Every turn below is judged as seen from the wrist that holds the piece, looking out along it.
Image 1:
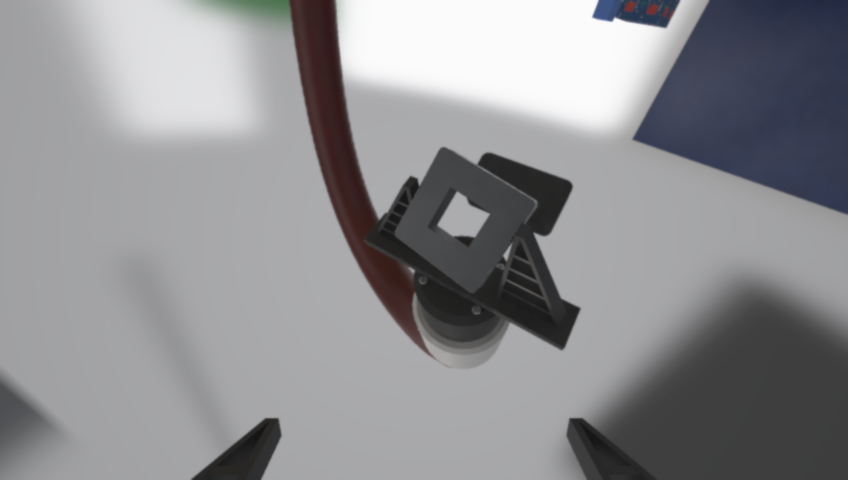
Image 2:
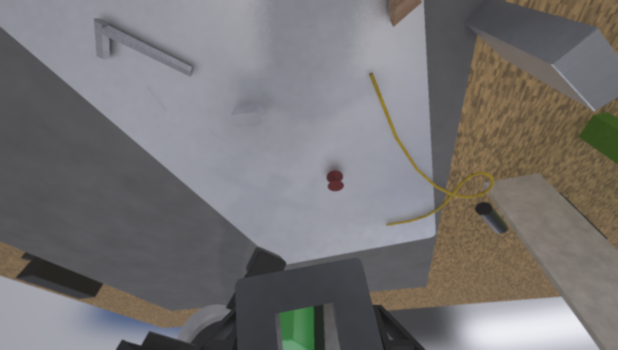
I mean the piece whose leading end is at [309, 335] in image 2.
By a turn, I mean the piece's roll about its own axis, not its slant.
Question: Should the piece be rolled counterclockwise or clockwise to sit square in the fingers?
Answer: Clockwise
